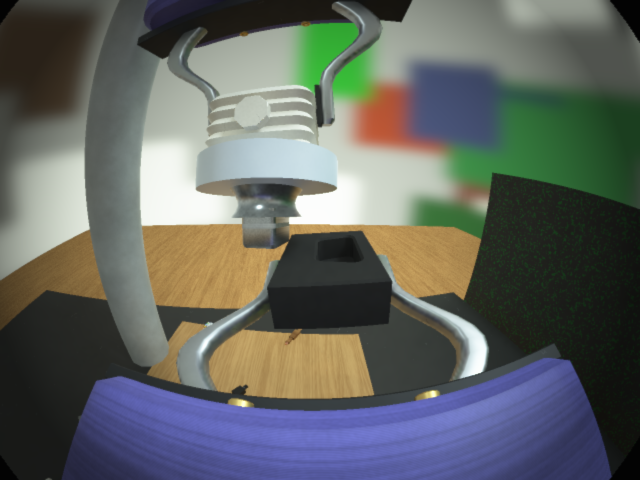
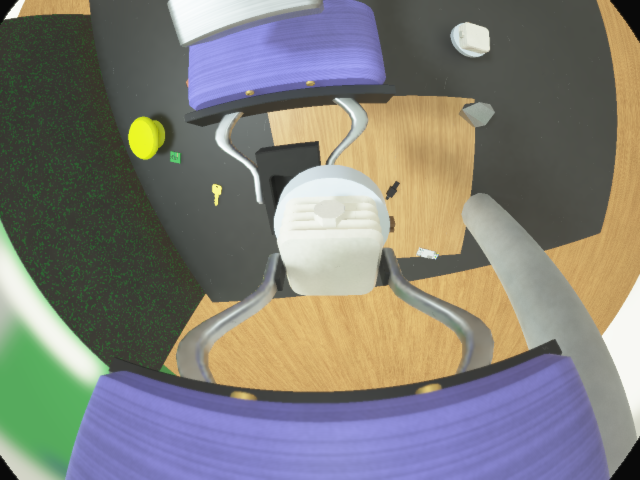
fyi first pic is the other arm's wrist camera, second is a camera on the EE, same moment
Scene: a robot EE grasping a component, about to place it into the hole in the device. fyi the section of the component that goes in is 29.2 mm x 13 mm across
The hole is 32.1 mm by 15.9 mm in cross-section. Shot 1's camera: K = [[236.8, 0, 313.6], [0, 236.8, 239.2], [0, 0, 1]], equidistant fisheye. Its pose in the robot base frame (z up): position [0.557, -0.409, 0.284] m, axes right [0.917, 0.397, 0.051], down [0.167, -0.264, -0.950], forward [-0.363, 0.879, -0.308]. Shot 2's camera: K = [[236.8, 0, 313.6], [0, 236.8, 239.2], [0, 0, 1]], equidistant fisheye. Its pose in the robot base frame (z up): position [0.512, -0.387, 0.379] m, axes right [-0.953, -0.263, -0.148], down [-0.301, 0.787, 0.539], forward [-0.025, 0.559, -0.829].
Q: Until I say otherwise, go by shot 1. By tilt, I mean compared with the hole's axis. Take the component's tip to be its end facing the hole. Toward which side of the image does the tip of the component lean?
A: Left
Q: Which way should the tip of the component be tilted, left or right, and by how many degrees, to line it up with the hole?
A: Right, 4 degrees
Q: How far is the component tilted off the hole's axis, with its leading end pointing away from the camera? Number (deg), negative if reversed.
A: -11
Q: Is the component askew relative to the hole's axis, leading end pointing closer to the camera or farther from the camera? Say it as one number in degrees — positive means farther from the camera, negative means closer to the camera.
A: -11
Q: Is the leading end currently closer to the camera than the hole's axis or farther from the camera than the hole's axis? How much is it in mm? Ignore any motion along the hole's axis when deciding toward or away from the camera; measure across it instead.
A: Closer, 1 mm
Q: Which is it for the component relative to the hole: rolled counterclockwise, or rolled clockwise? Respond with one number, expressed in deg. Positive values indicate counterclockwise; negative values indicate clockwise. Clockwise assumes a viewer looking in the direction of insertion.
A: -1
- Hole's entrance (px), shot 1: (336, 247)
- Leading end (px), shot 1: (267, 244)
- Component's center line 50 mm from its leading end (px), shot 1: (268, 121)
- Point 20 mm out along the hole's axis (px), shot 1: (334, 197)
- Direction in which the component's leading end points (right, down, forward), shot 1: [0.01, 1.00, 0.09]
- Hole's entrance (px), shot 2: (287, 200)
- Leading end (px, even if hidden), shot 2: (332, 193)
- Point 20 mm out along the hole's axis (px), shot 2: (282, 215)
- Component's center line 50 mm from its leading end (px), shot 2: (331, 261)
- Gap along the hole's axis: 4 mm
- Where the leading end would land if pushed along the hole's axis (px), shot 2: (331, 190)
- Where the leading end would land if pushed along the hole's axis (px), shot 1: (268, 253)
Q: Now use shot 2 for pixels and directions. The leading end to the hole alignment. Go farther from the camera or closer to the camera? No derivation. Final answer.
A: Farther
